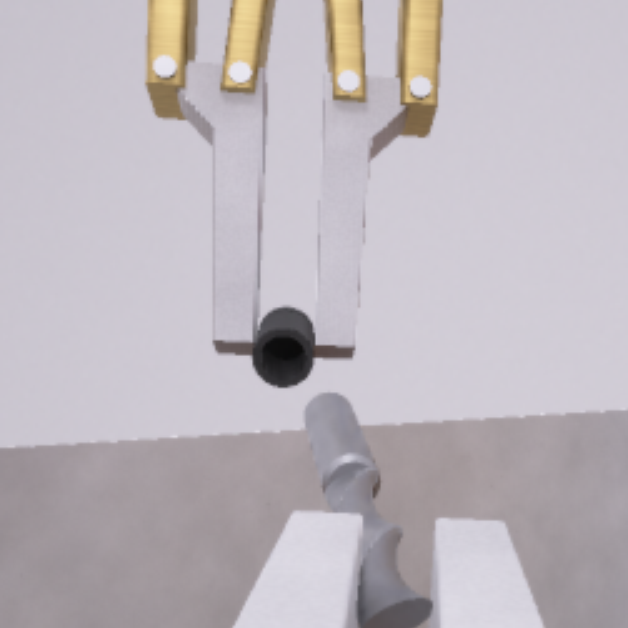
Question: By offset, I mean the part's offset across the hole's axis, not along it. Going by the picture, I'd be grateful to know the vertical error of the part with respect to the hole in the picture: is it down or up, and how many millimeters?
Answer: Down, 4.3 mm

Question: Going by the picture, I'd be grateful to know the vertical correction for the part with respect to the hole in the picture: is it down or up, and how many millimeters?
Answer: Up, 4.3 mm

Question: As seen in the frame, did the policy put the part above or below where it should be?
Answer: Below

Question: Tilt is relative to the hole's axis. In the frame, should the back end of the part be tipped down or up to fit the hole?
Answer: up

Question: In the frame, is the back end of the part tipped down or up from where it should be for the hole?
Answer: down

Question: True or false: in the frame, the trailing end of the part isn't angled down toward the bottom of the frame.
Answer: False

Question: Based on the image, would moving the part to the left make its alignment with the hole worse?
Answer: No

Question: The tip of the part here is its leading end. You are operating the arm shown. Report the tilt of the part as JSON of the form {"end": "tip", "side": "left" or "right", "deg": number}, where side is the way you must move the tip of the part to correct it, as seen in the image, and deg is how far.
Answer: {"end": "tip", "side": "right", "deg": 5}
